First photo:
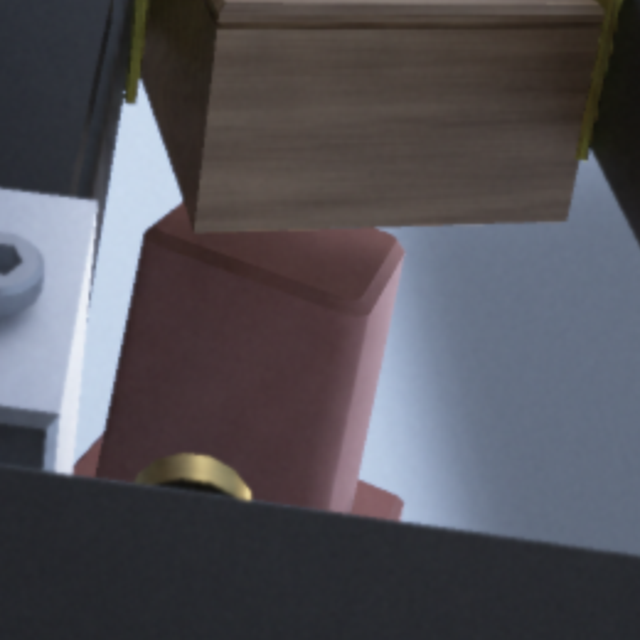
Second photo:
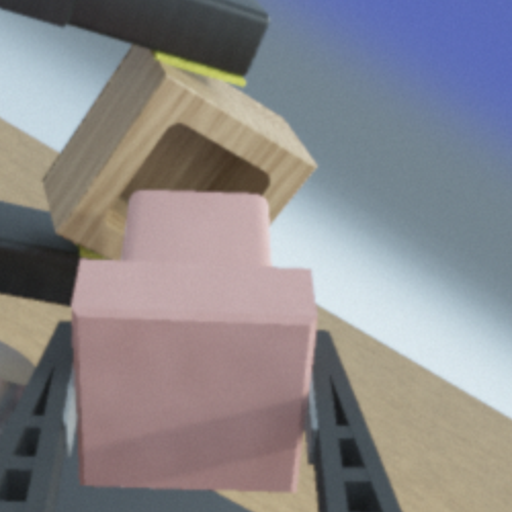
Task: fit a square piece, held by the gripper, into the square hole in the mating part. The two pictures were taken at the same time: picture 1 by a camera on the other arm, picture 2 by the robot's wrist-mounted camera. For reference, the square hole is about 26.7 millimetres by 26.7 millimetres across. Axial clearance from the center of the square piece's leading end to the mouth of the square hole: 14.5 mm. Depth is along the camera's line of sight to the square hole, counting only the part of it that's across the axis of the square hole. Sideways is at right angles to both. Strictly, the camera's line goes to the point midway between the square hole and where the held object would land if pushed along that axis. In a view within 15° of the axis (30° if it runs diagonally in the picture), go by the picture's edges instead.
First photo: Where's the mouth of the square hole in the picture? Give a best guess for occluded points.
[322, 123]

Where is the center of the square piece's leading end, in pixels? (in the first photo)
[280, 232]

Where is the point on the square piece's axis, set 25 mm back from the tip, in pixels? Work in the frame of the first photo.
[239, 435]

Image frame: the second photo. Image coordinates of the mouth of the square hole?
[188, 200]

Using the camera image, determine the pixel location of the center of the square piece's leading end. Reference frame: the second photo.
[197, 248]

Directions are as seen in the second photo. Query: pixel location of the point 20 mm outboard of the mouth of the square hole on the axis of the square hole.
[213, 250]

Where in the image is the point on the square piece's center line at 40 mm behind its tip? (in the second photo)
[192, 375]

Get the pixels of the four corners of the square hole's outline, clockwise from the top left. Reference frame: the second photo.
[174, 117], [276, 177], [202, 274], [100, 223]

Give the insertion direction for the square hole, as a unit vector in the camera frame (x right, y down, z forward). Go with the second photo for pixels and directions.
[-0.25, -0.58, 0.78]

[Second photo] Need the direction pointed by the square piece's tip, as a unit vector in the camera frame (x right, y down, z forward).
[0.01, -0.60, 0.80]

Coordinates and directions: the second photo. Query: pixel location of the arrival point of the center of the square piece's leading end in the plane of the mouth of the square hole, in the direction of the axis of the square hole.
[180, 212]

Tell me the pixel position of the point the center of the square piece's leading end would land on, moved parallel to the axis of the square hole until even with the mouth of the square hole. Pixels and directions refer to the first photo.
[295, 123]

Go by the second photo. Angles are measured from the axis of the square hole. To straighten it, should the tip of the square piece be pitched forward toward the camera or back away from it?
The tip should be pitched forward toward the camera.

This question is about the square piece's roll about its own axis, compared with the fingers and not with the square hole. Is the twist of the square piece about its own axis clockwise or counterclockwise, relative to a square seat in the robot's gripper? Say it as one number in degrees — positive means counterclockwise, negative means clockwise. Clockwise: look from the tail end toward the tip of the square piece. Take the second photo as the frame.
0

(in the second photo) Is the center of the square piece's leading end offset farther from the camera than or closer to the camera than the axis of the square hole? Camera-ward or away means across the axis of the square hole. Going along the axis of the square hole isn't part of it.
Farther

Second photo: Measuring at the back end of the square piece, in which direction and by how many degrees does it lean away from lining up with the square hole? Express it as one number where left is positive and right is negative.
+14°

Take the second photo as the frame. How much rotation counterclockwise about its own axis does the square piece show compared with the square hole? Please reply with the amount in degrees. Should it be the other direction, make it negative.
35

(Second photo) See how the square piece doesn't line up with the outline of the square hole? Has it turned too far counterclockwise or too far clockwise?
counterclockwise
